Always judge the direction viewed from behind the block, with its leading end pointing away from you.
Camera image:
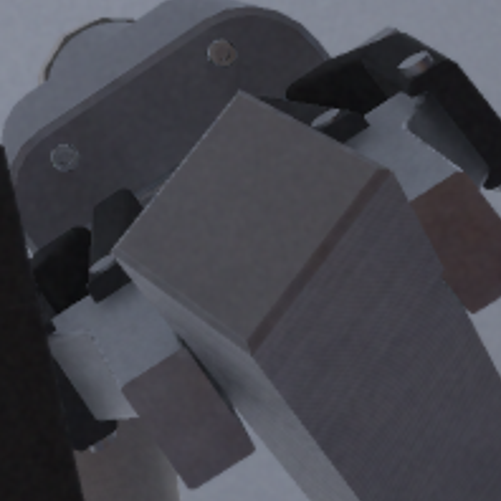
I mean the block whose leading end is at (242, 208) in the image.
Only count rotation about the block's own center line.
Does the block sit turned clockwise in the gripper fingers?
Yes
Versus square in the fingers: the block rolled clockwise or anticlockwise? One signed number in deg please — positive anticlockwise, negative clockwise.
-19.6
